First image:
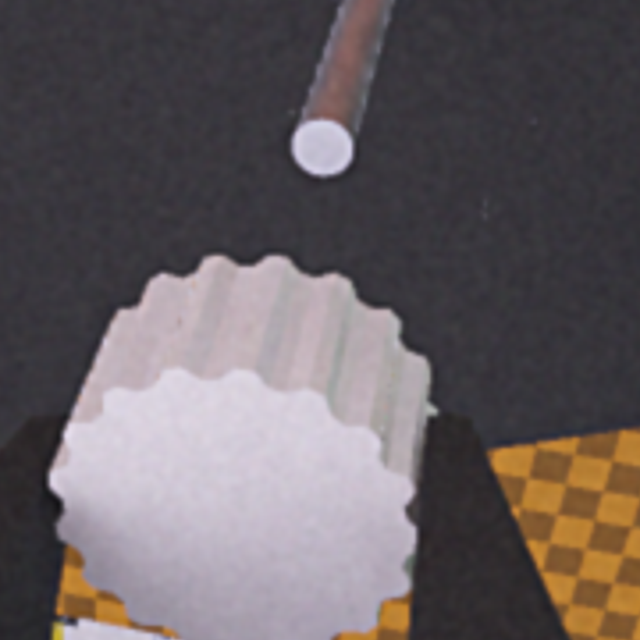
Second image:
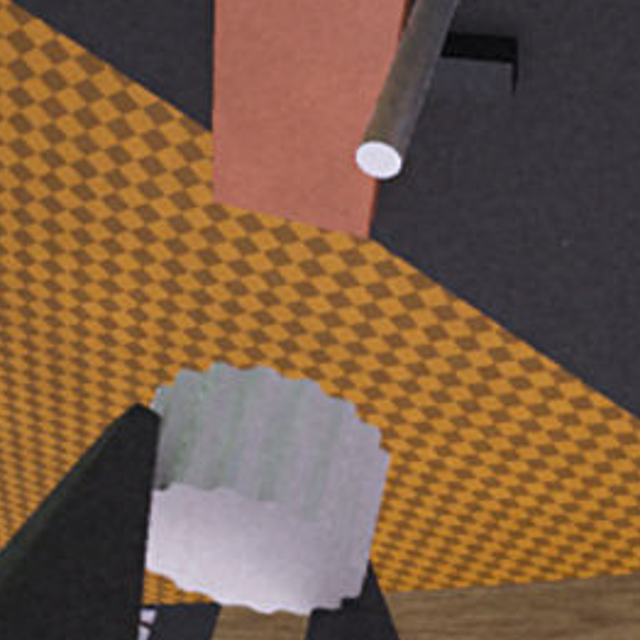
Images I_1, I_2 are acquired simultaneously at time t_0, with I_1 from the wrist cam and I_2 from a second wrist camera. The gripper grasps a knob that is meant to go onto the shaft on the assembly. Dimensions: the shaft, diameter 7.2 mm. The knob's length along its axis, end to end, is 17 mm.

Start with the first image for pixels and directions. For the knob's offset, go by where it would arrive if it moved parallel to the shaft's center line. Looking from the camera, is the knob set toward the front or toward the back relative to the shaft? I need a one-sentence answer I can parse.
It is set toward the front.
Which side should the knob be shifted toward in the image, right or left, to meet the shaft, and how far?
Left, 2 mm
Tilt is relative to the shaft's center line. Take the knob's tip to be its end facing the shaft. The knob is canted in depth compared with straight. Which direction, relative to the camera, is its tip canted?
Toward the camera
